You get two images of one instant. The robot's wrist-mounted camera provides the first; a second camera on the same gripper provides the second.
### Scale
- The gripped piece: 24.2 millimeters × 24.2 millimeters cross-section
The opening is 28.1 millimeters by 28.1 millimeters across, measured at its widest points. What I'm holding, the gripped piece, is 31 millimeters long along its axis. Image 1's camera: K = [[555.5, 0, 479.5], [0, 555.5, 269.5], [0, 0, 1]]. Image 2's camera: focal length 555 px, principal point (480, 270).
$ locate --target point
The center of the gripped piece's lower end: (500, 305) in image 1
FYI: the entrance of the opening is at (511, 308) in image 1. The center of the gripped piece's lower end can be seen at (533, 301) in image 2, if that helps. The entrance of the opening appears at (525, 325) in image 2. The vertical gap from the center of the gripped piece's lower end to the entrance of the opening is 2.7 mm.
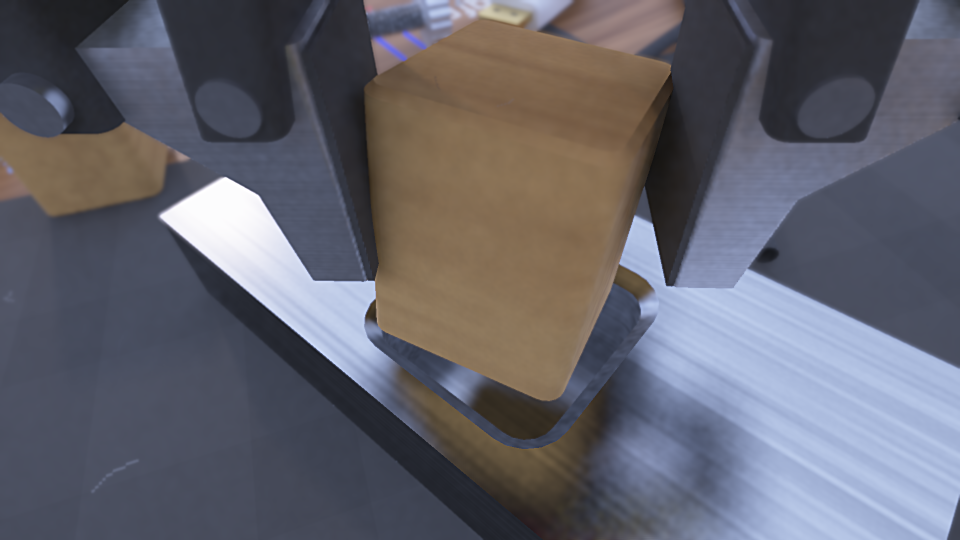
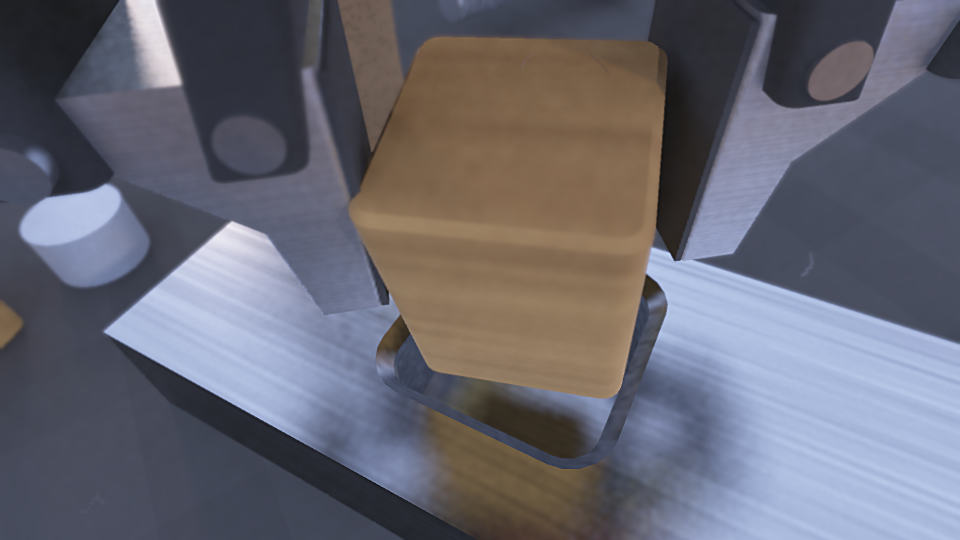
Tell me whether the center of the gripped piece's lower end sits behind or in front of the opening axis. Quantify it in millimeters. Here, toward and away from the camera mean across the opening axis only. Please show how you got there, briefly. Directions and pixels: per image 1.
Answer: Image 1: bottom at (500, 305), opening at (511, 308)
Image 2: bottom at (533, 301), opening at (525, 325)
Let g be the gap along the axis, d the offset away from image 1's camera, and s the offset to the right in image 1
s ≈ -1.5 mm
In image 1 it looks 0.3 mm out along the axis: 0.61 g + 0.79 d + 0.01 s = 0.3
In image 2 it looks 3.2 mm out along the axis: 0.59 g - 0.78 d - 0.22 s = 3.2
Solving: g = 2.7 mm, d = -1.7 mm
Answer: 1.7 mm in front
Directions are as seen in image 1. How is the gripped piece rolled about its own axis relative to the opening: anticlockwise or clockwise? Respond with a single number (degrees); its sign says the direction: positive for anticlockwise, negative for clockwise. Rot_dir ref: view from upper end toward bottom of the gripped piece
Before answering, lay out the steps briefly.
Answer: Across its bottom, its midline runs from (425, 275) to (581, 337)
Matched to the opening, that would run from (438, 265) to (571, 351)
So it's rolled about 14° anticlockwise
Answer: +14
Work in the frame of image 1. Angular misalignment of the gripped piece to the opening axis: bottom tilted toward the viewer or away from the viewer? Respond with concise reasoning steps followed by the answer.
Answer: If it were straight, the gripped piece would be seen about 38° from end-on
It's seen about 46° from end-on
Its upper end leans 46 - 38 = 8° away from the viewer, so its bottom points toward the viewer
Answer: toward
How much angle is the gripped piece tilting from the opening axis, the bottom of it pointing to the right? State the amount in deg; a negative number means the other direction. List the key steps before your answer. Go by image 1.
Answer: Bottom at (500, 305)
30 mm back along its center line: (533, 81)
If it were straight, that would be at (496, 100)
The difference has a component of 38.2 px to the right
At about 10.77 px/mm, that's 38.2 / 10.77 = 3.5 mm
Its upper end leans asin(3.5 / 30) = 7° that way, so its bottom points to the left
Answer: -7
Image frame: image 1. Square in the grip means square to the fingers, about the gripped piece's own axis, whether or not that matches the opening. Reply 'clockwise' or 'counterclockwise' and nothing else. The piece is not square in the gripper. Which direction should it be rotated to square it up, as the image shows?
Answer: counterclockwise
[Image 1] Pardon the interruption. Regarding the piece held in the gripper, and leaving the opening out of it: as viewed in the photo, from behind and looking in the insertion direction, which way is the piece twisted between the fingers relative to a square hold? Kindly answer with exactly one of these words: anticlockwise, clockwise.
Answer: clockwise
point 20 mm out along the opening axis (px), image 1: (511, 195)
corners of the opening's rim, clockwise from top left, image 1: (365, 320), (497, 210), (655, 295), (532, 446)
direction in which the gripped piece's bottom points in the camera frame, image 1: [-0.08, 0.75, 0.65]
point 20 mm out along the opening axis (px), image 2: (529, 213)
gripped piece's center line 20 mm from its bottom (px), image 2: (523, 203)
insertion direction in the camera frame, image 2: [0.04, 0.67, 0.74]
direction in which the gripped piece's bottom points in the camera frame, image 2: [0.13, 0.54, 0.83]
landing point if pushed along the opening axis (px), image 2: (533, 313)
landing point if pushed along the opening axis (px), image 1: (500, 317)
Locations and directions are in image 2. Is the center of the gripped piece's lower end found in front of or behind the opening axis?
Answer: behind
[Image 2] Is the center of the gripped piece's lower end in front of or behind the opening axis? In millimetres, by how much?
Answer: 2.0 mm behind
